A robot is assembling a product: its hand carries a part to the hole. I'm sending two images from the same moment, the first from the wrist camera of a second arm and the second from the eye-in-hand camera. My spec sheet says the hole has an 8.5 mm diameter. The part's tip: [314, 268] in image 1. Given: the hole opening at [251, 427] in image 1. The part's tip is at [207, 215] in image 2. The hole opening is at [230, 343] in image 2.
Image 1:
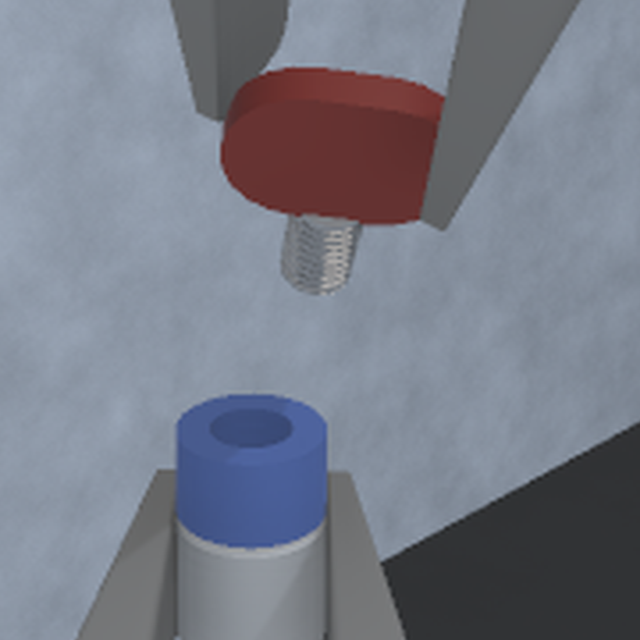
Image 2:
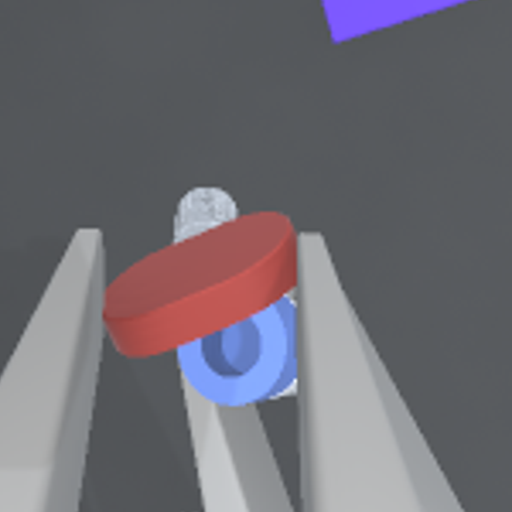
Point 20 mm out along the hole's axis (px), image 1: [251, 240]
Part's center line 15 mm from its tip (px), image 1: [336, 176]
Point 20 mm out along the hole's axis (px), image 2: [173, 349]
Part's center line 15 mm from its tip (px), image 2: [203, 265]
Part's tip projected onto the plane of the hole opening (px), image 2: [238, 218]
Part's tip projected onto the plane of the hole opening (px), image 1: [313, 366]
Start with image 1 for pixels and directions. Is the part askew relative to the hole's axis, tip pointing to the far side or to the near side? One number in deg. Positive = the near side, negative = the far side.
-30
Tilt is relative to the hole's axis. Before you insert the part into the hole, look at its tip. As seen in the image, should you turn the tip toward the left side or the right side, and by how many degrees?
The right side, 7 degrees
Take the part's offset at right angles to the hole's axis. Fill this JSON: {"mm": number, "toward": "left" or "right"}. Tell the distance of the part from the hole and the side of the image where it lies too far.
{"mm": 7, "toward": "right"}
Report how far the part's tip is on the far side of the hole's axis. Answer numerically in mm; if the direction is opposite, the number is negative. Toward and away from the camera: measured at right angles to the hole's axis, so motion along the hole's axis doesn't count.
15
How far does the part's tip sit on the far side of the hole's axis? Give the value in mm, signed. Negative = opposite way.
15
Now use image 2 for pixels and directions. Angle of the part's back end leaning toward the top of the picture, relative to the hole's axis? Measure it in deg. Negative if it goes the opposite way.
-25
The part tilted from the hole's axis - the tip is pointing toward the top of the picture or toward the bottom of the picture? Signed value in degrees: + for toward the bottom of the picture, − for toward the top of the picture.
-25
